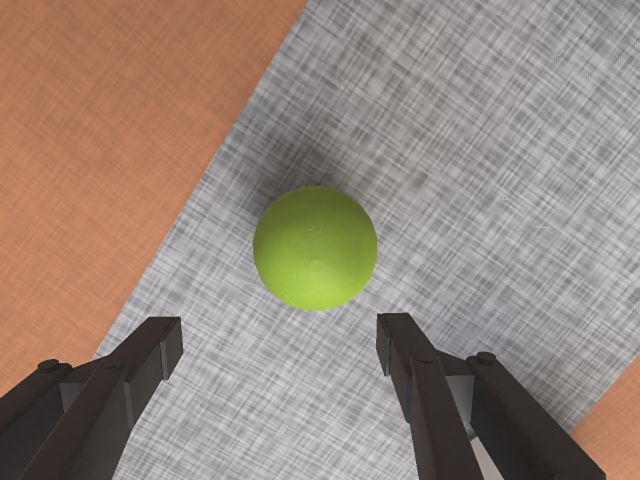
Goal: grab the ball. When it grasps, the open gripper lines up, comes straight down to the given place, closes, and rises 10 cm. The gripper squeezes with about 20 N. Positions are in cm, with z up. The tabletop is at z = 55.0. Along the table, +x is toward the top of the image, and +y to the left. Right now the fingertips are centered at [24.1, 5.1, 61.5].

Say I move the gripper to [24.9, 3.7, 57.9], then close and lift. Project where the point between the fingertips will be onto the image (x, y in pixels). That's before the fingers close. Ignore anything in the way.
[319, 275]

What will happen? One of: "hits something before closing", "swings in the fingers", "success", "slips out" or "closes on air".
success

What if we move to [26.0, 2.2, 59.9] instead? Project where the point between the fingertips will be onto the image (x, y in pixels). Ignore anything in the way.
[365, 262]

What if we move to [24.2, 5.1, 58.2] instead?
[284, 294]
